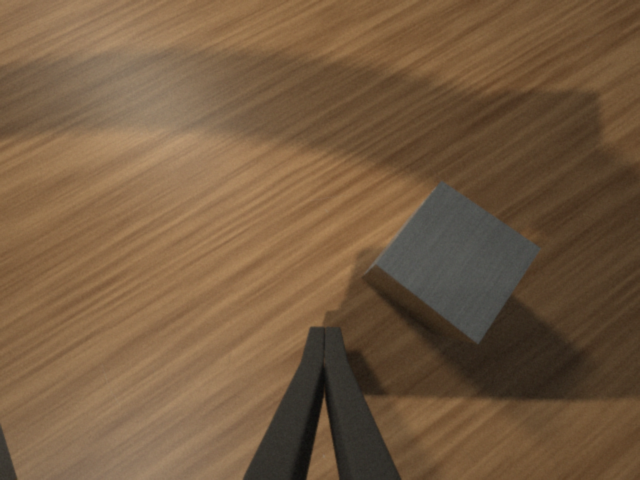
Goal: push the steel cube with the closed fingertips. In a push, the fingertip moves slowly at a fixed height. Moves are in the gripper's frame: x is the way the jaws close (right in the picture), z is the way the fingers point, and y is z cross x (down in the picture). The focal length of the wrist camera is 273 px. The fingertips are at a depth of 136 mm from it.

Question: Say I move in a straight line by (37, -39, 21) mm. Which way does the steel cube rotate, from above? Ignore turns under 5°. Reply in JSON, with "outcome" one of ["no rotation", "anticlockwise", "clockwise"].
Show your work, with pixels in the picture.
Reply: The push goes from (325, 344) to (395, 257).
In the picture, it goes mostly up.
The center of mass is at (435, 265). Projected to the push's height, it's at (423, 270).
The push's line passes left of the center of mass.
Pushing up, left of the center of mass, turns it clockwise.
Answer: {"outcome": "clockwise"}

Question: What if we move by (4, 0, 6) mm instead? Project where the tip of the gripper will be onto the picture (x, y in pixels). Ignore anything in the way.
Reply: (332, 337)

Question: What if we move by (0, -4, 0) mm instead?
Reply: (325, 337)

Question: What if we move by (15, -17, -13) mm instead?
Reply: (359, 328)
